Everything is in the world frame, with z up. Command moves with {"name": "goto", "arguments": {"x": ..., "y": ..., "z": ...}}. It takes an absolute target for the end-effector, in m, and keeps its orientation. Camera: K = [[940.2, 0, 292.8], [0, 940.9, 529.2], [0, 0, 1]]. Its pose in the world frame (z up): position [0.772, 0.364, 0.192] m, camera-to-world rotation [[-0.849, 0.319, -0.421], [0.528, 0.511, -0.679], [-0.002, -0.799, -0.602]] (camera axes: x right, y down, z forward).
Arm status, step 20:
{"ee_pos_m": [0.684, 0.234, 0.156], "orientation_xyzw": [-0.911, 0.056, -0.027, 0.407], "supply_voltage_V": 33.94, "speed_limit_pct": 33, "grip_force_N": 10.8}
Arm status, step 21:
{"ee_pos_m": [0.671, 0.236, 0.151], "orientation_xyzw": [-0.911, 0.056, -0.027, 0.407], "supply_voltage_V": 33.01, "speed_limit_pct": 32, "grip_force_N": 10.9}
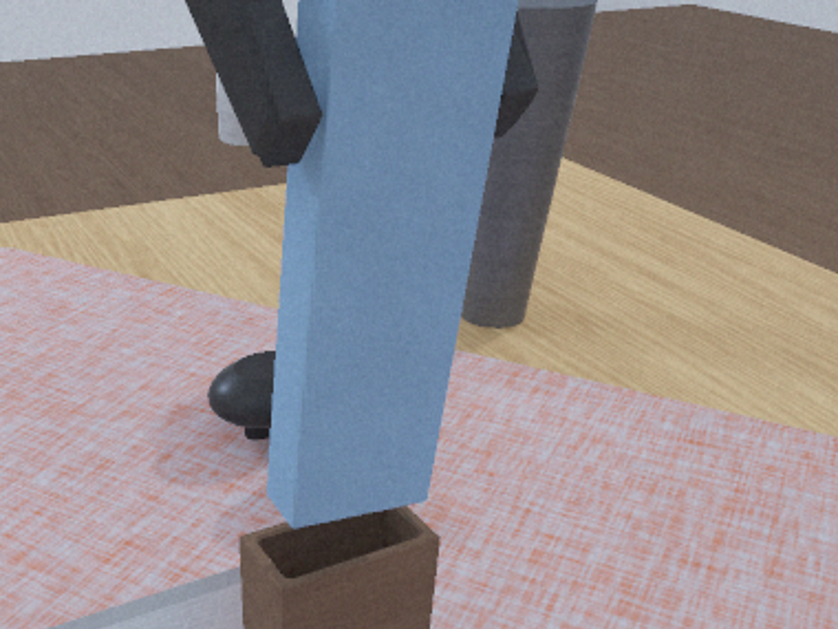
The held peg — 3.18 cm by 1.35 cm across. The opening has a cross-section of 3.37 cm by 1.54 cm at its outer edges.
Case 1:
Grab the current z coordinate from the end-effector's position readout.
0.151
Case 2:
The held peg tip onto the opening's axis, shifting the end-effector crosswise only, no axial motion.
{"name": "goto", "arguments": {"x": 0.671, "y": 0.233, "z": 0.151}}
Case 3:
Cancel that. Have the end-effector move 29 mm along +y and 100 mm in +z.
{"name": "goto", "arguments": {"x": 0.671, "y": 0.265, "z": 0.251}}
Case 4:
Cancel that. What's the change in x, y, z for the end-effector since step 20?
[-0.013, 0.002, -0.005]
